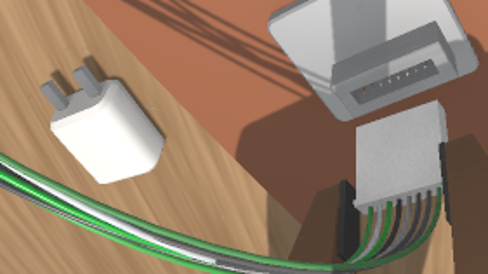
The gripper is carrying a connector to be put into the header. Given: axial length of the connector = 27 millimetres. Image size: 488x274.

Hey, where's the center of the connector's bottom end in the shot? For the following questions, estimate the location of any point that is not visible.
(399, 118)
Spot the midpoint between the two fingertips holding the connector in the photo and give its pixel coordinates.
(397, 170)
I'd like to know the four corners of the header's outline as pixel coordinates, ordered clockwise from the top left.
(349, 92), (431, 58), (439, 73), (359, 105)
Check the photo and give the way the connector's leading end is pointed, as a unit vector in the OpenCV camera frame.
[-0.02, -0.85, 0.52]
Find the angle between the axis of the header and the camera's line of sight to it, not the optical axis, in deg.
38
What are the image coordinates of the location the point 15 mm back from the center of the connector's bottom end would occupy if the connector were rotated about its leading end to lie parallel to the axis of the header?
(401, 153)
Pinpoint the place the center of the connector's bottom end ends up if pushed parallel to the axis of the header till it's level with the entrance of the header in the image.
(398, 98)
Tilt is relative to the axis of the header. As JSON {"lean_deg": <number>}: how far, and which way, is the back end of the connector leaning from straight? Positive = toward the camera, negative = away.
{"lean_deg": -12}
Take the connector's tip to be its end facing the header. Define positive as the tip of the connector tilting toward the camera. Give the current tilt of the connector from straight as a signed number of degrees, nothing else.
12
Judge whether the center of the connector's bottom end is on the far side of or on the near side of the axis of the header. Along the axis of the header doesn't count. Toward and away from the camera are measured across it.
Far side
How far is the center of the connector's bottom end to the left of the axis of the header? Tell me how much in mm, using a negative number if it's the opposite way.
-1.2
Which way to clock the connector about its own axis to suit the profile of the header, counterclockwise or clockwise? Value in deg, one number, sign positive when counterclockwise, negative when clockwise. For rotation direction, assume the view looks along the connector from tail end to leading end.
-1
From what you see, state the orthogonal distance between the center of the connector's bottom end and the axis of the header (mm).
6.4
